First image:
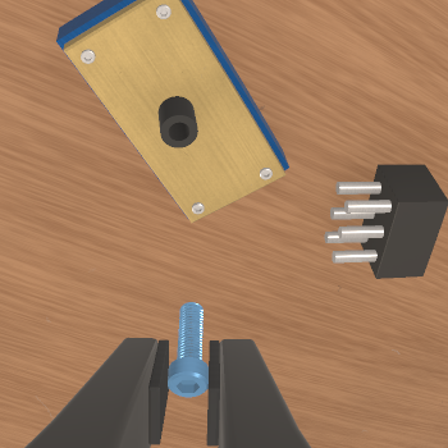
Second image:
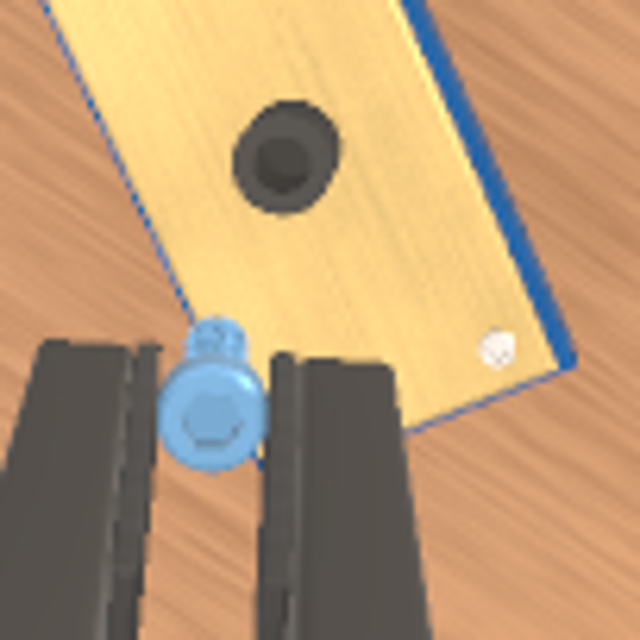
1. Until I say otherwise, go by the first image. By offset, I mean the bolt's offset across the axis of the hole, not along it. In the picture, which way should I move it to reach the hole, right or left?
right
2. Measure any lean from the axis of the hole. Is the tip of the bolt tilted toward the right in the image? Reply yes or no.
yes
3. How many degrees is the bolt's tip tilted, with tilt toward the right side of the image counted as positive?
7°
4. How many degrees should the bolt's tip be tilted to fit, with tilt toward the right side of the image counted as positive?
-7°
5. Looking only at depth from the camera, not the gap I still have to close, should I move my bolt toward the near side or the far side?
Toward the far side.
